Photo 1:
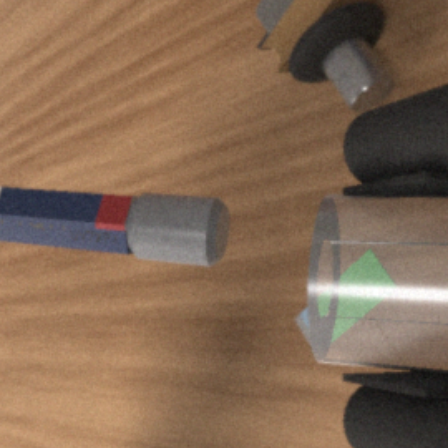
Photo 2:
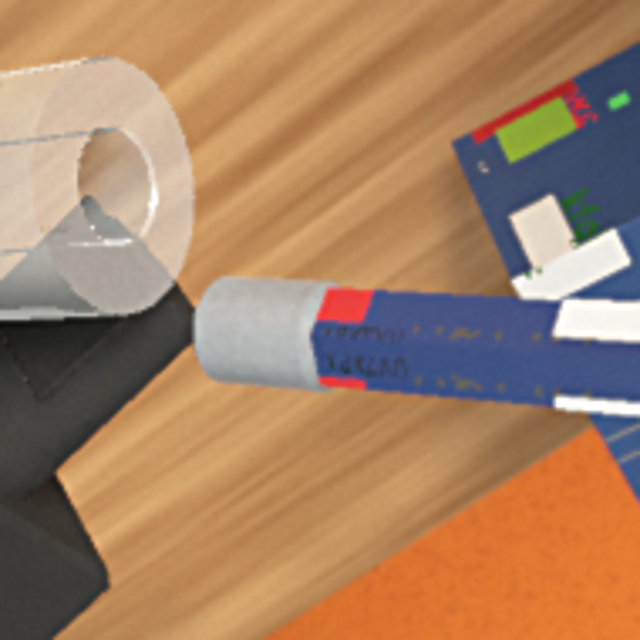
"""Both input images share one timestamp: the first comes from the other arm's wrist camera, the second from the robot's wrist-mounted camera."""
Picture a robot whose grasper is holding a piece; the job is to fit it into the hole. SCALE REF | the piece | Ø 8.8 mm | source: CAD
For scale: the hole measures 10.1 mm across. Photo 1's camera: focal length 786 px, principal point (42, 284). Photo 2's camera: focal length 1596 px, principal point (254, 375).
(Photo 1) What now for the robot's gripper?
Tilt the piece's rear end 3.9° down in the image and 3.9° away from the camera, pivoting on its leading end. Move the piece 5 mm down in the image and 11 mm away from the camera. Then slide it straight in.
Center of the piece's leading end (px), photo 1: (222, 232)
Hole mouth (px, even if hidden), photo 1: (325, 278)
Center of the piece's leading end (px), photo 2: (215, 329)
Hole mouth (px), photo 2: (118, 186)
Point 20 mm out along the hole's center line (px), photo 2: (316, 165)
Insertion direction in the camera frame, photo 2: [-0.83, 0.02, 0.56]
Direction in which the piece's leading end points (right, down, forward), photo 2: [-0.84, -0.07, 0.54]
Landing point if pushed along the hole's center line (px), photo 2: (115, 333)
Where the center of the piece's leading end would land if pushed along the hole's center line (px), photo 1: (309, 234)

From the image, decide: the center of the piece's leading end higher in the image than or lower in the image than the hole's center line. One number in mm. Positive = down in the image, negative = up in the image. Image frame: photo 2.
13

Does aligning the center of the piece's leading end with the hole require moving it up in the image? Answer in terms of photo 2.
Yes
